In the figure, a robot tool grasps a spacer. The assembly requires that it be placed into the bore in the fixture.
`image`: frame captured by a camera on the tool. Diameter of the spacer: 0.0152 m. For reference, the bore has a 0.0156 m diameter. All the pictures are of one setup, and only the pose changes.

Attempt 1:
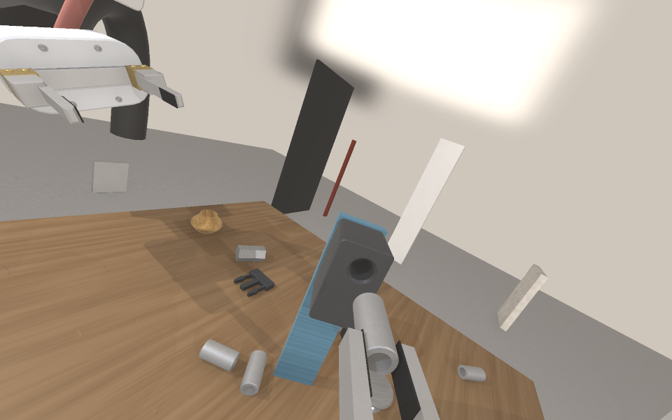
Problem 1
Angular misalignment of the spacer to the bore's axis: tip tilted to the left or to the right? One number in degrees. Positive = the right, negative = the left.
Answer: 0

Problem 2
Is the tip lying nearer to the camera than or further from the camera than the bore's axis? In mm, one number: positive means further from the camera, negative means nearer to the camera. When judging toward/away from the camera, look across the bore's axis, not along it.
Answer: 0.0
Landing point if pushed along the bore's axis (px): (362, 271)
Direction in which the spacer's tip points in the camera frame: [0.00, -0.33, 0.95]

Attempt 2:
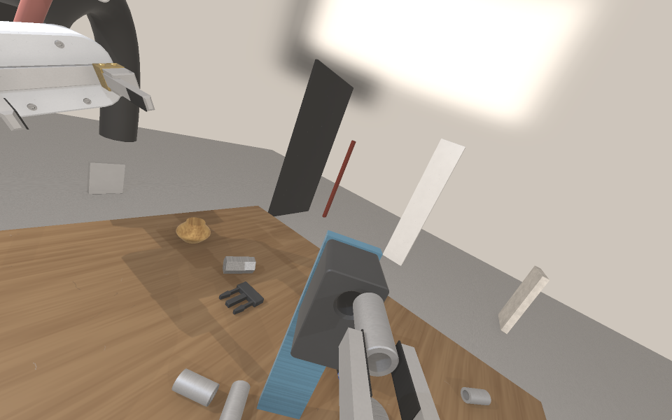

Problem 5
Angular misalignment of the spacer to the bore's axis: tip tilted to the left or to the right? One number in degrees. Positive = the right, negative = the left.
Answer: 0

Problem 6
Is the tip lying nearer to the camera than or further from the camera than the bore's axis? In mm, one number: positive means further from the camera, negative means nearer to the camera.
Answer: -2.9
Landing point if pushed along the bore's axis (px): (367, 299)
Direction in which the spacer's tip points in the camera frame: [0.00, -0.33, 0.95]

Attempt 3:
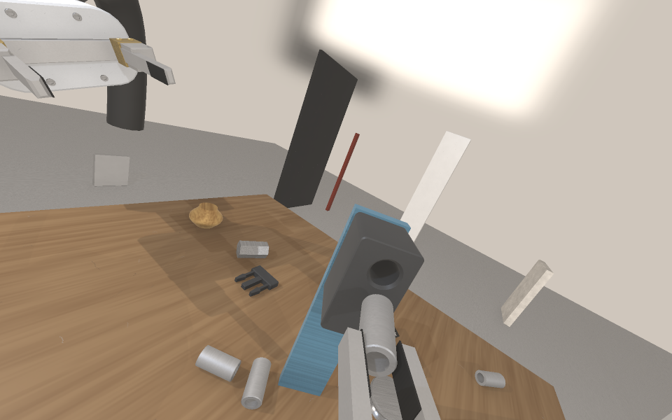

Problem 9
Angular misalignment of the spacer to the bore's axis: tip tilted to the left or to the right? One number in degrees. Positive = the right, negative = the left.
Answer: 8

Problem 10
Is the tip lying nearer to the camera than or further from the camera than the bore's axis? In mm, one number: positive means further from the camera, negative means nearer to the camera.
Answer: 10.9
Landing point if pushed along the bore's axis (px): (374, 294)
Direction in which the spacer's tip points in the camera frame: [0.18, -0.29, 0.94]

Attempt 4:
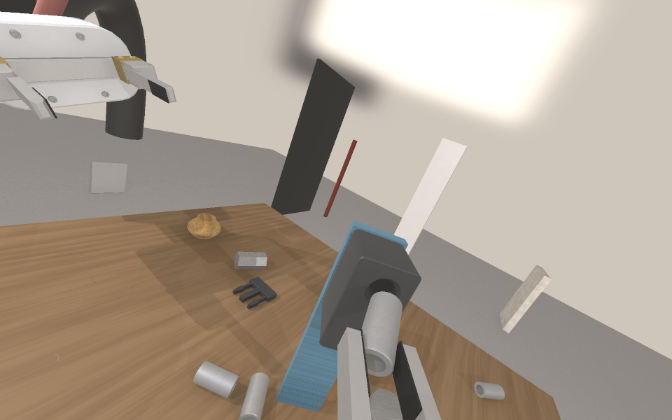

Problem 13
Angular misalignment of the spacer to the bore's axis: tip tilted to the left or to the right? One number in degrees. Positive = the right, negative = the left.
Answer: 21

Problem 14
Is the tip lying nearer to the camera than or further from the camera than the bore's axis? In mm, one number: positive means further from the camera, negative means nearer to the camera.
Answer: -0.1
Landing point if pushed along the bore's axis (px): (382, 293)
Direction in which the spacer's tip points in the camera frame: [0.34, -0.39, 0.85]

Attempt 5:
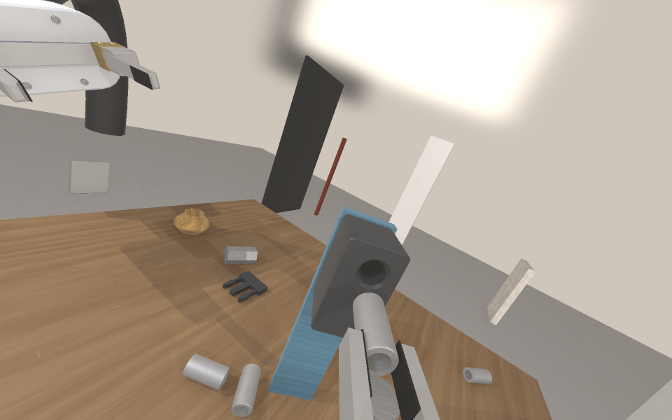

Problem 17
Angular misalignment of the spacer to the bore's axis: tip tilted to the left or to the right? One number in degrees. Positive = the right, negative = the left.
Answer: 2

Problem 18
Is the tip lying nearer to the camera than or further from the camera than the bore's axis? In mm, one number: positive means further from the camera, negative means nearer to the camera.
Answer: 8.5
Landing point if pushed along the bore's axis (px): (364, 290)
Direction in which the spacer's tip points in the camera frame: [0.00, -0.33, 0.95]

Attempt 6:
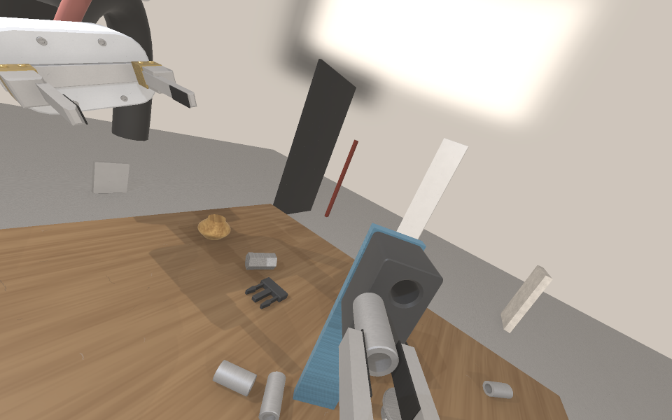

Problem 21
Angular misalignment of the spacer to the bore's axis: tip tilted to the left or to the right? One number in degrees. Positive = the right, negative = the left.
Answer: 0

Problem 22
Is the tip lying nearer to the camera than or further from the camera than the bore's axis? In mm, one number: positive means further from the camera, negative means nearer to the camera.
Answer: -7.7
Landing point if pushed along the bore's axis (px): (365, 292)
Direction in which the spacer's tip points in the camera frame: [0.00, -0.32, 0.95]

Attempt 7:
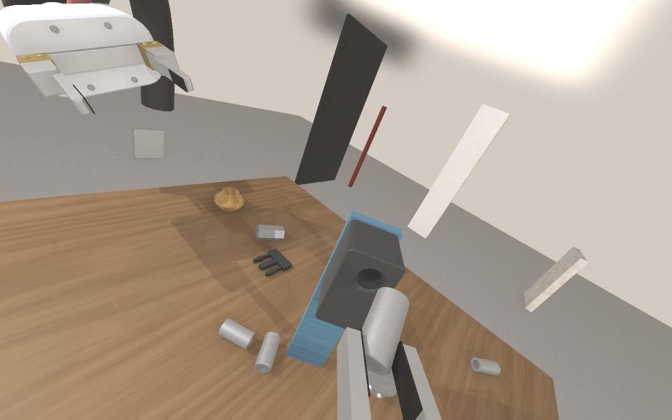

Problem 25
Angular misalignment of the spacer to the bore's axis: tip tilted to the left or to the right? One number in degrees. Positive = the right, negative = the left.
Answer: 22

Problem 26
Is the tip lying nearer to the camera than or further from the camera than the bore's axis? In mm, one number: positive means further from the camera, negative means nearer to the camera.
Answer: -9.7
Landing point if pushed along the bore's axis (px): (388, 266)
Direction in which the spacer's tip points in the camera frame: [0.45, -0.58, 0.68]
